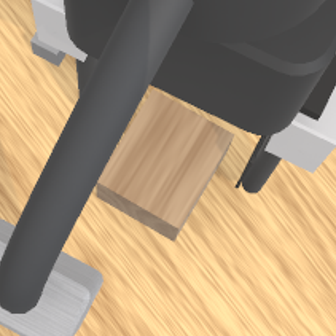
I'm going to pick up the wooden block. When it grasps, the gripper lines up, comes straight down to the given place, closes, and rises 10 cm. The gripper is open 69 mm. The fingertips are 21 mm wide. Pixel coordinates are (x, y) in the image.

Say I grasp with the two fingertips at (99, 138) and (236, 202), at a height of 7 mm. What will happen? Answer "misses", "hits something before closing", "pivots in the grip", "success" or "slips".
success
